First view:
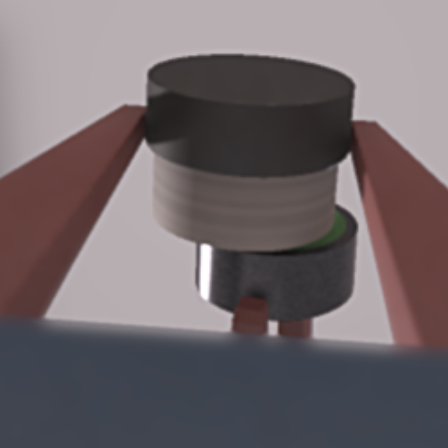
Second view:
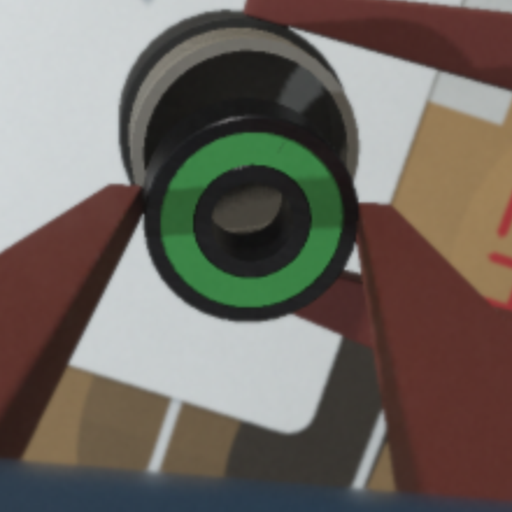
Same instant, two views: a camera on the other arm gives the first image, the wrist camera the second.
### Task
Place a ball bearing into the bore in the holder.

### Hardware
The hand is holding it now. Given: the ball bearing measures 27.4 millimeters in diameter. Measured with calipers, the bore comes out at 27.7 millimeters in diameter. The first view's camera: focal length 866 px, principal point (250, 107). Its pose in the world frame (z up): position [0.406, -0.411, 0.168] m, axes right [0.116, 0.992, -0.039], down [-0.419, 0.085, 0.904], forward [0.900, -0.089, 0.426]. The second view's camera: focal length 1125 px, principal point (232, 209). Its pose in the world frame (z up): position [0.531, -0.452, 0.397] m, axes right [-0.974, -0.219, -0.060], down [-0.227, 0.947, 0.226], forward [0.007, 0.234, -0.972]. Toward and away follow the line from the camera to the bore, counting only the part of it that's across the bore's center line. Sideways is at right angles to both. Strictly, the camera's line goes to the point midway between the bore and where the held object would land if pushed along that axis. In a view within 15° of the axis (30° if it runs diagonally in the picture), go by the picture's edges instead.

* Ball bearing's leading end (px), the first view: (277, 220)
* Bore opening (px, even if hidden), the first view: (243, 212)
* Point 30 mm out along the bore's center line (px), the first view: (233, 367)
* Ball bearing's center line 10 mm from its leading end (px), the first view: (274, 274)
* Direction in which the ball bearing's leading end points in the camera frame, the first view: [0.03, -0.96, -0.27]
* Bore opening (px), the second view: (246, 153)
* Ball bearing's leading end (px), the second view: (243, 197)
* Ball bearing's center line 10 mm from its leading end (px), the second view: (251, 219)
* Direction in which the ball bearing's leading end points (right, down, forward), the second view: [-0.09, -0.29, 0.95]
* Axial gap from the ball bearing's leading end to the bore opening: 1 mm
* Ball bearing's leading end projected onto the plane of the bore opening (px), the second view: (243, 196)
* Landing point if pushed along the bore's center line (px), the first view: (277, 217)

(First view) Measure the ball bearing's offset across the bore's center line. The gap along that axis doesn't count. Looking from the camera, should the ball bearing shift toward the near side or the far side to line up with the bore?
Far side

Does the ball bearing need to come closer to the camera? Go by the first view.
No.

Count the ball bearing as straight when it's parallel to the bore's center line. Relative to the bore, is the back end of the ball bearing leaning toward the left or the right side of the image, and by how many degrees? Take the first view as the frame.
Toward the right side, 2 degrees

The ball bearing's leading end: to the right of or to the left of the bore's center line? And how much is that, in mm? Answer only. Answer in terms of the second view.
Left, 3 mm

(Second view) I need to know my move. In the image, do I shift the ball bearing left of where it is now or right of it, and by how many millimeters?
Right of it, 3 mm
